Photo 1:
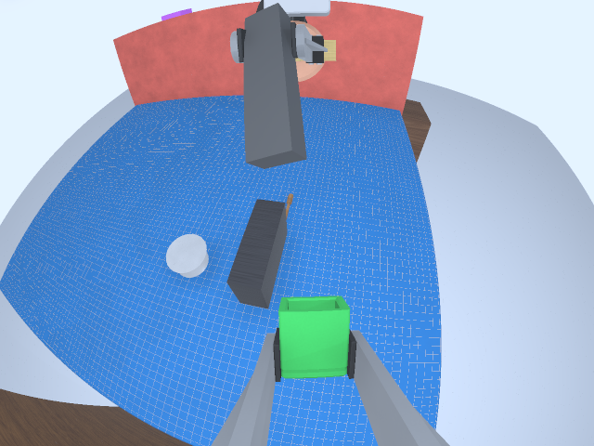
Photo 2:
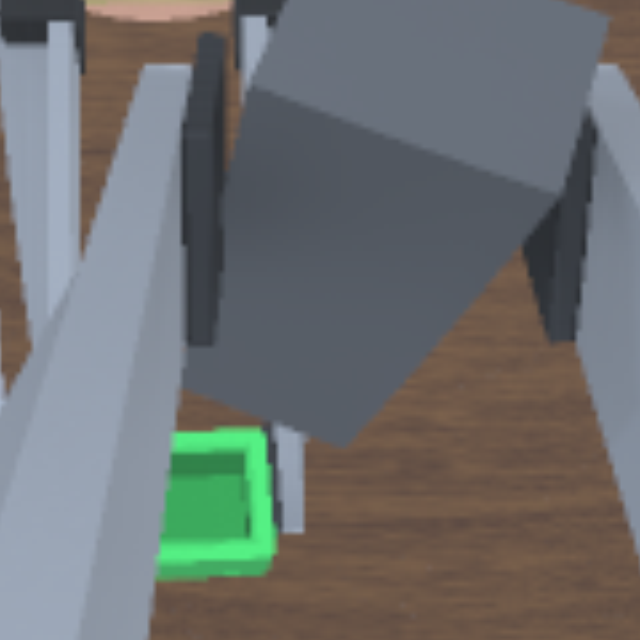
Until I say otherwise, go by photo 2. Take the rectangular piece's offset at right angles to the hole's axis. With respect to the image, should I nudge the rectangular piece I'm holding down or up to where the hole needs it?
down
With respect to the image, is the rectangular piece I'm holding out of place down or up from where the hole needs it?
up
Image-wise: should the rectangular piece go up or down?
Down
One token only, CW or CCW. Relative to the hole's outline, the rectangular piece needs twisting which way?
CCW
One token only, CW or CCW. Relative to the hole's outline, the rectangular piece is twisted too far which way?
CW
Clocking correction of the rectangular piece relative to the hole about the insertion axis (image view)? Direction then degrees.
CCW 25 deg
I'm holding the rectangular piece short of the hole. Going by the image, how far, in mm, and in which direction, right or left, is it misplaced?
14.8 mm, right
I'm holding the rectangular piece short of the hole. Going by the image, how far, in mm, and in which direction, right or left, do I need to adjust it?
14.8 mm, left
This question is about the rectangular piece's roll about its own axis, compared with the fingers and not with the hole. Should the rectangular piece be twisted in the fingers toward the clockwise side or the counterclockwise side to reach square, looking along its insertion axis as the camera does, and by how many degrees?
the counterclockwise side, 20 degrees
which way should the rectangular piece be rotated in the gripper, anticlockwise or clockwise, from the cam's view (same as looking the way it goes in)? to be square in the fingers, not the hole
anticlockwise
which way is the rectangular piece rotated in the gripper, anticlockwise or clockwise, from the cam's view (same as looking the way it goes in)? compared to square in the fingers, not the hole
clockwise
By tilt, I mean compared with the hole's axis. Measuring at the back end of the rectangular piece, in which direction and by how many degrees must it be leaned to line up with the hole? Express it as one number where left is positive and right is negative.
+4°
